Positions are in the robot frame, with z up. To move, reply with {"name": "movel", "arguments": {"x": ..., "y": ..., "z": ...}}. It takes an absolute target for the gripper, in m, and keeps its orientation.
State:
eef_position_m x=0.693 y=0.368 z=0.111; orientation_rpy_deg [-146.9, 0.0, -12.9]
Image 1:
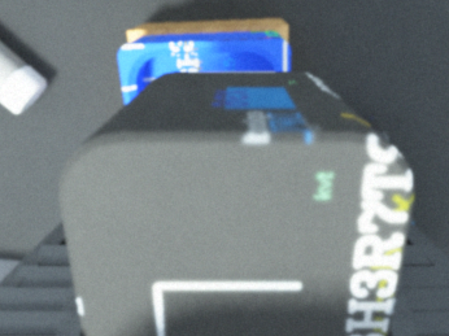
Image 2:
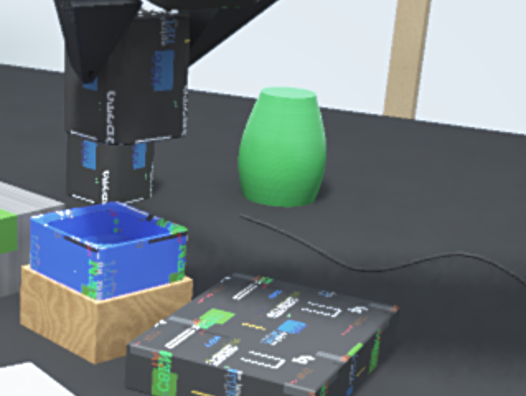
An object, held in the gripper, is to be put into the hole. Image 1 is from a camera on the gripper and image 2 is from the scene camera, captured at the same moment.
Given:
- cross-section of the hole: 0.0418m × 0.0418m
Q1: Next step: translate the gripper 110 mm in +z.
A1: {"name": "movel", "arguments": {"x": 0.693, "y": 0.368, "z": 0.221}}
